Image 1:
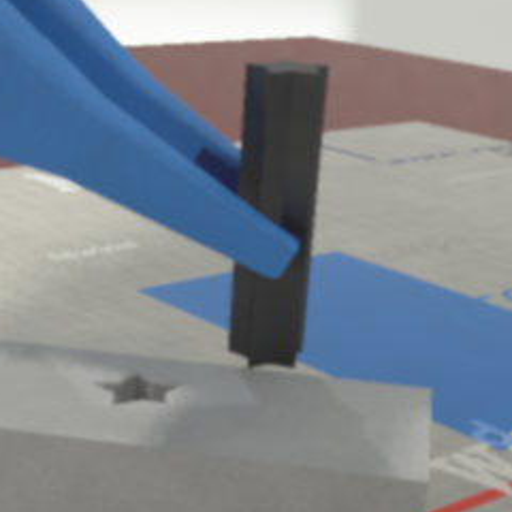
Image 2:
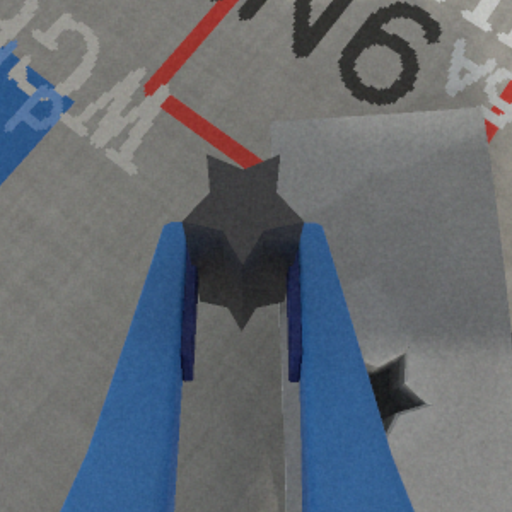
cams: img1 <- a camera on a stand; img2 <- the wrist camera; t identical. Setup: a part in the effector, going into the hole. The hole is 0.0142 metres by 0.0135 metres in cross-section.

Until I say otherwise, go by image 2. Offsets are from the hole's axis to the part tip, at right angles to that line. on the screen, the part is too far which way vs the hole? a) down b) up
b
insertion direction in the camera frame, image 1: [-0.05, 0.90, 0.43]
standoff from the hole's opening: 0.4 mm
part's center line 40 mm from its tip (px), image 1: (285, 121)
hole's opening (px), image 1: (140, 388)
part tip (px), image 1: (266, 355)
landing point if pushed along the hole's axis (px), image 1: (266, 358)
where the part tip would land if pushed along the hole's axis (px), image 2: (242, 289)
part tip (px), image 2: (242, 288)
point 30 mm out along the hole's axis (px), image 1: (147, 203)
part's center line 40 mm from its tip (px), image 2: (243, 223)
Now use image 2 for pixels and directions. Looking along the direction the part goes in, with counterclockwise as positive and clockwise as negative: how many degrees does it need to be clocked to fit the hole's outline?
3°
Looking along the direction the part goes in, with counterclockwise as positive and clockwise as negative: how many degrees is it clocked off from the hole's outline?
-3°
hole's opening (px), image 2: (380, 393)
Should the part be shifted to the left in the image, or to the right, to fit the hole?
It should be shifted to the right.
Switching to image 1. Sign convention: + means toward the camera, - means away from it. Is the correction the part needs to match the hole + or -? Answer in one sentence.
The correction is +.
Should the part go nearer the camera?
Yes
